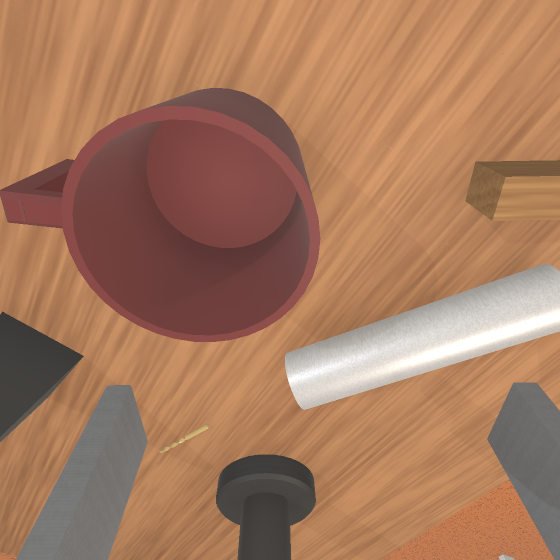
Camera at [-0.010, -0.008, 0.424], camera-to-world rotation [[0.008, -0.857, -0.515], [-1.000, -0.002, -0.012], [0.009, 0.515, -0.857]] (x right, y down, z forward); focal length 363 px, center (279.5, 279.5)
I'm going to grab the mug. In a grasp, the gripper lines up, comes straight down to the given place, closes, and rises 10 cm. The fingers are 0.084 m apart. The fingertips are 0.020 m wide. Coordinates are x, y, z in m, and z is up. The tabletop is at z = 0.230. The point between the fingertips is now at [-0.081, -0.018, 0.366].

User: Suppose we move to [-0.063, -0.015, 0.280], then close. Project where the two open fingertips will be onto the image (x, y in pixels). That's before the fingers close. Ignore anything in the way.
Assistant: [192, 210] and [394, 210]

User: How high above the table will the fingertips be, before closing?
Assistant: 0.050 m

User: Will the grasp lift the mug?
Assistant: Yes.

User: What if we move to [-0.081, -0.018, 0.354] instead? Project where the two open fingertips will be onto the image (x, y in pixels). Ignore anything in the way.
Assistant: [153, 372] and [468, 370]

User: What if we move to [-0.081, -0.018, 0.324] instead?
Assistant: [181, 307] and [431, 306]

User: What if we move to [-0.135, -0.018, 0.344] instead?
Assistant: [189, 460] and [418, 458]

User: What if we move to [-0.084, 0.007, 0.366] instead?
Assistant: [38, 421] and [387, 418]
